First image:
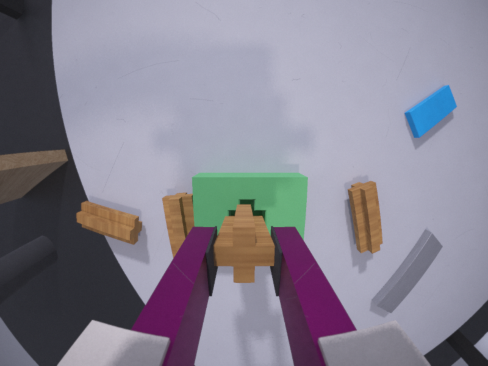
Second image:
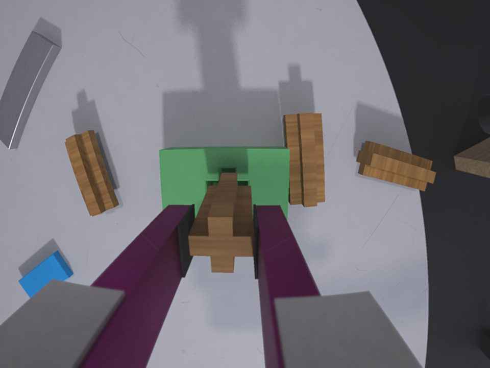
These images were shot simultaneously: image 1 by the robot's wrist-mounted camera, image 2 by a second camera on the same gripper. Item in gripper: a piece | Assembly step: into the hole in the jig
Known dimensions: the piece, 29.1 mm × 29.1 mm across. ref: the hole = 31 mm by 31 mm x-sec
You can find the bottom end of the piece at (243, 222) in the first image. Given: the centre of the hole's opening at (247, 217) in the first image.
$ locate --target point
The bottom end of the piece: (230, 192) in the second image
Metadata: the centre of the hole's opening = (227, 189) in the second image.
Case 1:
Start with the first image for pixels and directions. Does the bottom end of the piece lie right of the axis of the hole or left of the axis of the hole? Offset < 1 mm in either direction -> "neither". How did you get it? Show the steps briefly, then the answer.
Tip at (243, 222), hole at (247, 217)
Gap along the axis ≈ 11.8 mm
Pushed straight in, it lands at (243, 217)
Its miss has a component of 3.3 px left
Scale that way ≈ 1.19 px/mm
Offset = 3.3 / 1.19 = 2.8 mm
Answer: left
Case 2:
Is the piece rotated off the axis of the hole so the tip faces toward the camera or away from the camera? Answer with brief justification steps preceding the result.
If it were straight, the piece would be seen about 20° from end-on
It's seen about 13° from end-on
Its rear end leans 20 - 13 = 7° toward the camera, so its tip points away from the camera
Answer: away
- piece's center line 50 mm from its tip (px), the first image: (243, 242)
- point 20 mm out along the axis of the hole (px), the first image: (247, 226)
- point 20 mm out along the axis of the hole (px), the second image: (225, 195)
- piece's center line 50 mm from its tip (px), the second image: (224, 225)
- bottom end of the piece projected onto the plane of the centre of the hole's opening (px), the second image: (230, 189)
